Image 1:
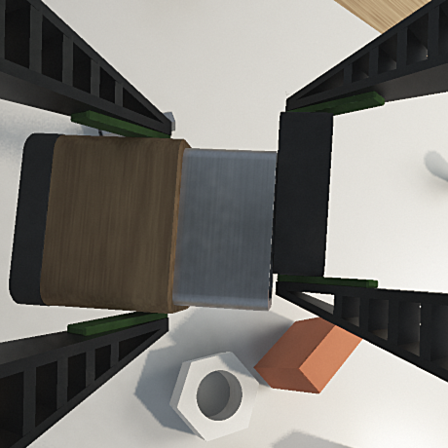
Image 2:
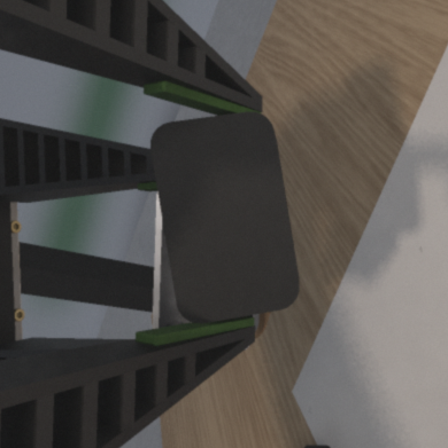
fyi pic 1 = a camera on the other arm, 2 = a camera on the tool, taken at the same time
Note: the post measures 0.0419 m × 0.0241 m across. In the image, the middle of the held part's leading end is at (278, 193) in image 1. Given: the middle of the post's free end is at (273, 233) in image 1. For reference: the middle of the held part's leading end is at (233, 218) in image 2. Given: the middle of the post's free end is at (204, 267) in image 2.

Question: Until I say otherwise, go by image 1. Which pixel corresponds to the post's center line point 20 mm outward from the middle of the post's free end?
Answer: (346, 237)
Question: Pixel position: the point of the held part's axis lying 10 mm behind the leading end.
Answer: (311, 195)
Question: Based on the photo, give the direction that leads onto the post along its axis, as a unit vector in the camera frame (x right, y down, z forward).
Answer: [-1.00, -0.05, 0.08]
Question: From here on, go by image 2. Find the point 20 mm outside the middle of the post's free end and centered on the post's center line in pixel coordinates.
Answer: (188, 274)
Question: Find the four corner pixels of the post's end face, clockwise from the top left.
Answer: (157, 181), (257, 185), (251, 352), (151, 352)
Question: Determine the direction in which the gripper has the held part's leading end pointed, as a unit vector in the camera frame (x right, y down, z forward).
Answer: [-0.11, 0.00, 0.99]
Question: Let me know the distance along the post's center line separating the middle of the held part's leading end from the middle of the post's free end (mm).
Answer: 0.2 mm
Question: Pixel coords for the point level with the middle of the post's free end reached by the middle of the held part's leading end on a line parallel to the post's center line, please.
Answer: (234, 218)
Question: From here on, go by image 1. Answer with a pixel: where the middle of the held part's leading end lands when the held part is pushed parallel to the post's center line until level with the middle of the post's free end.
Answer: (277, 193)
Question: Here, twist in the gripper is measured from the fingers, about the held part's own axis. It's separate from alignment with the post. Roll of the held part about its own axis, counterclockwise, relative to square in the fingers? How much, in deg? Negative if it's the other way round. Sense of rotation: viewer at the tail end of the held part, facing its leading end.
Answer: 10.9
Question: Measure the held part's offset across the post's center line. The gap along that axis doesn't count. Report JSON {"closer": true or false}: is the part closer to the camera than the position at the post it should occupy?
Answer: {"closer": false}
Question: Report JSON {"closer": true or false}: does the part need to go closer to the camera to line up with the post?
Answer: {"closer": true}
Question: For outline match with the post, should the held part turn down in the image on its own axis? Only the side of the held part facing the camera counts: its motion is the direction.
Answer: No
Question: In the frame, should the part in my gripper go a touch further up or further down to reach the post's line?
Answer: down
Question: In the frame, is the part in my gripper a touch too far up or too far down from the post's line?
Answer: up
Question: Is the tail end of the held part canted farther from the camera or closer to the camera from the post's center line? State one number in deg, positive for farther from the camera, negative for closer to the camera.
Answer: -0.3
